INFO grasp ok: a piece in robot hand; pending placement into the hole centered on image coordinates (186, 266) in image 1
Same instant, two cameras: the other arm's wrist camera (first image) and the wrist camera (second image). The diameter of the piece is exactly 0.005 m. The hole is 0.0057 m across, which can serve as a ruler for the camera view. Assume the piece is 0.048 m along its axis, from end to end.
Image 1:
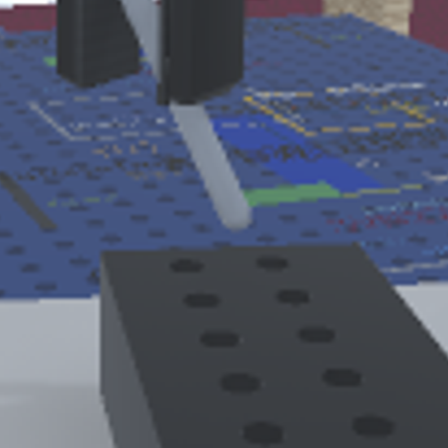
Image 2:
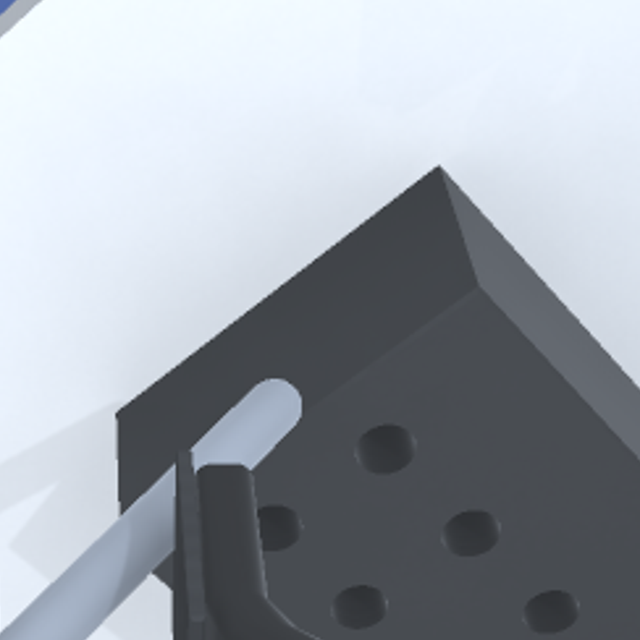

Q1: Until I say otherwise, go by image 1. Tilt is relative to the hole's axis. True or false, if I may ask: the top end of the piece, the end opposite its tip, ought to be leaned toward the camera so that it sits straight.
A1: True

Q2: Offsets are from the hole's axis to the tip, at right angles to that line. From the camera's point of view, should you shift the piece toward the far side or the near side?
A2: The near side

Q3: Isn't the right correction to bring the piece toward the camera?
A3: Yes

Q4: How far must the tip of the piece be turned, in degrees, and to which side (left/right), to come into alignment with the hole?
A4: 26.7 degrees, left

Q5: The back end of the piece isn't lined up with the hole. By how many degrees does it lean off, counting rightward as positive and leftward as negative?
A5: -26.7°

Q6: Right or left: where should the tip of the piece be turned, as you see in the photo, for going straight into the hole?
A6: left

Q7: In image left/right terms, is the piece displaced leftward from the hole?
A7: No
